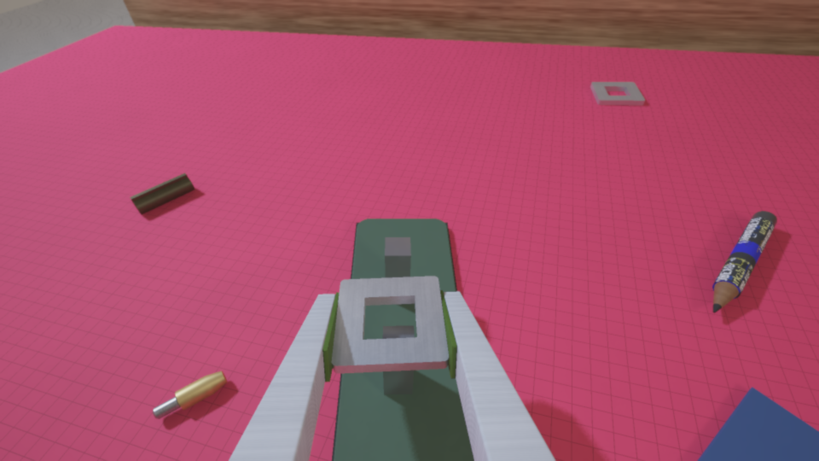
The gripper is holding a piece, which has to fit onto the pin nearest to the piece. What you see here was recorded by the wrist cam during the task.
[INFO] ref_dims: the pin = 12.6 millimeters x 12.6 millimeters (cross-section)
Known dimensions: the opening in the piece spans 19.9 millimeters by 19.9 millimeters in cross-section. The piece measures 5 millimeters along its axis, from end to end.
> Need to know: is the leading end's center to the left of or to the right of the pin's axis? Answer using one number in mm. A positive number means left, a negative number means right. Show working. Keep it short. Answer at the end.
Leading end at (390, 324), pin at (398, 339)
Gap along the axis ≈ 9.1 mm
Pushed straight on, it lands at (390, 337)
Its miss has a component of 8.0 px left
Scale that way ≈ 2.51 px/mm
Offset = 8.0 / 2.51 = 3.2 mm
Final answer: 3.2
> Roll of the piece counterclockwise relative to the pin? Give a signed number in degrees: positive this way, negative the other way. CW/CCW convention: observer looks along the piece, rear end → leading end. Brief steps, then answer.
Across its leading end, its midline runs from (337, 326) to (442, 322)
Matched to the pin, that would run from (338, 326) to (442, 323)
So it's rolled about 1° counterclockwise
Final answer: 1
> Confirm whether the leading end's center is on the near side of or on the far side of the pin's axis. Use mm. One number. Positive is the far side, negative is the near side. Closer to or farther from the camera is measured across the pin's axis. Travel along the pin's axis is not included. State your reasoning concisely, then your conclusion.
Leading end at (390, 324), pin at (398, 339)
Gap along the axis ≈ 9.1 mm
Pushed straight on, it lands at (390, 337)
Its miss has a component of 1.5 px to the far side
Scale that way ≈ 2.18 px/mm
Offset = 1.5 / 2.18 = 0.7 mm
Final answer: 0.7
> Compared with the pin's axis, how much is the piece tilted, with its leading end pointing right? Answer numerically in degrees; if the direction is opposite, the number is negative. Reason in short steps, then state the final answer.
Leading end at (390, 324)
10 mm back along its center line: (389, 307)
If it were straight, that would be at (390, 308)
The difference has a component of 0.9 px left
At about 2.72 px/mm, that's 0.9 / 2.72 = 0.3 mm
Its rear end leans asin(0.3 / 10) = 2° that way, so its leading end points right
Final answer: 2
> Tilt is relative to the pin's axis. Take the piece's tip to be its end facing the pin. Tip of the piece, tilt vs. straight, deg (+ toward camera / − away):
3°
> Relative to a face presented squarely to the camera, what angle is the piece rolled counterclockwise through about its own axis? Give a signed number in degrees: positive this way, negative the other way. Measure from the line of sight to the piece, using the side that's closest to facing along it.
-2
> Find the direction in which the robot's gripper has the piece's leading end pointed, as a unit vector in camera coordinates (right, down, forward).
[0.01, 0.77, 0.64]
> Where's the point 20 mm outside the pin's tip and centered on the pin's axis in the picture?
(398, 308)
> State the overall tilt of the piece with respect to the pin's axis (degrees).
4
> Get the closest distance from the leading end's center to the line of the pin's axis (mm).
3.3
